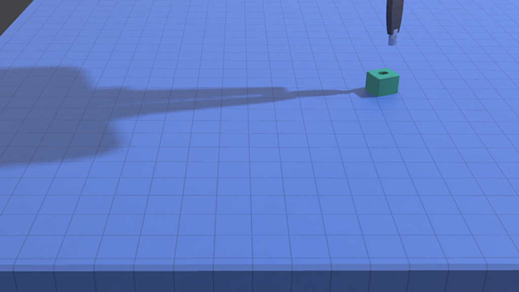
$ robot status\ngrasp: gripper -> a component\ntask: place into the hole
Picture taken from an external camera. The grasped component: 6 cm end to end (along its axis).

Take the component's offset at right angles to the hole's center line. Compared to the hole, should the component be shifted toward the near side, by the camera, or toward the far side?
Toward the near side, 3 mm.

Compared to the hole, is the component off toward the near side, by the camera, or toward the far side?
Toward the far side, 3 mm.

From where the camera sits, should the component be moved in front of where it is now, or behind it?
in front

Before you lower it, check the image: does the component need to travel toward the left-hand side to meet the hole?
Yes

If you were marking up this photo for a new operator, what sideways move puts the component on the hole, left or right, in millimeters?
Left, 4 mm

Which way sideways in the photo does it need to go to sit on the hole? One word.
left

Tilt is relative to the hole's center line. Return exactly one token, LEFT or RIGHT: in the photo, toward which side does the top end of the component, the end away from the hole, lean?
LEFT
